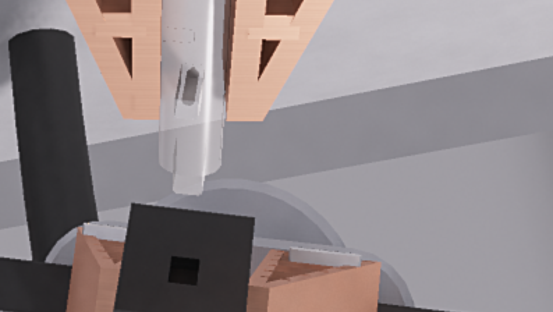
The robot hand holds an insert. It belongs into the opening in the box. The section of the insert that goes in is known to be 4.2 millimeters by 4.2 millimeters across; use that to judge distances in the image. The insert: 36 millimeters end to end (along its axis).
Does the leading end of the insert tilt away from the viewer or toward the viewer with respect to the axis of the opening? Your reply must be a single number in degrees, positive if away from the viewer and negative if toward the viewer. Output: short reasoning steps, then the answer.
Leading end at (188, 186)
30 mm back along its center line: (195, 11)
If it were straight, that would be at (193, 66)
The difference has a component of 61.8 px away from the viewer
At about 6.6 px/mm, that's 61.8 / 6.6 = 9.4 mm
Its back end leans asin(9.4 / 30) = 18° that way, so its leading end points toward the viewer
Answer: -18
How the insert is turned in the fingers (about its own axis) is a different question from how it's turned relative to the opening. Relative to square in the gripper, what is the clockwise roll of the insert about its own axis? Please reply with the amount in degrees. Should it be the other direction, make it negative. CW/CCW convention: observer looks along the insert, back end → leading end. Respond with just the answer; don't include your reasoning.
7
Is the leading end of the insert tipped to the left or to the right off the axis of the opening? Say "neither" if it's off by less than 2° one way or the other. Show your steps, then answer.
Leading end at (188, 186)
30 mm back along its center line: (195, 11)
If it were straight, that would be at (193, 66)
The difference has a component of 0.0 px to the right
At about 8.19 px/mm, that's 0.0 / 8.19 = 0.0 mm
Its back end leans asin(0.0 / 30) = 0° that way
Answer: neither
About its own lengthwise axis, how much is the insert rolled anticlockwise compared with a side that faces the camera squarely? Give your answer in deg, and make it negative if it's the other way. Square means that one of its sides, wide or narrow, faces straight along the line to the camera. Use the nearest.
-5
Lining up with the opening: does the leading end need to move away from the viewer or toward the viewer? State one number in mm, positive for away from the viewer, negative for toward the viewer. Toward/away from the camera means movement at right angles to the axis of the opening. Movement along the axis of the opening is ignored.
-0.1
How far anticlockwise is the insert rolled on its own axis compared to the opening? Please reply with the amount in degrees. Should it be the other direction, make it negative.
0
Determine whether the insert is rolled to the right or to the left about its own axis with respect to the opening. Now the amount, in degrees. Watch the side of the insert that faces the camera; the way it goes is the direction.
0°
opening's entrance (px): (184, 270)
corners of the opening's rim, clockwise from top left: (171, 255), (199, 259), (196, 285), (167, 282)
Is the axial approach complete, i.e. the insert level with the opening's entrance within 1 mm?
no
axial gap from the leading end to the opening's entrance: 28.8 mm
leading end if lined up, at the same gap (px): (187, 187)
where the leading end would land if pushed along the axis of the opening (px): (185, 270)
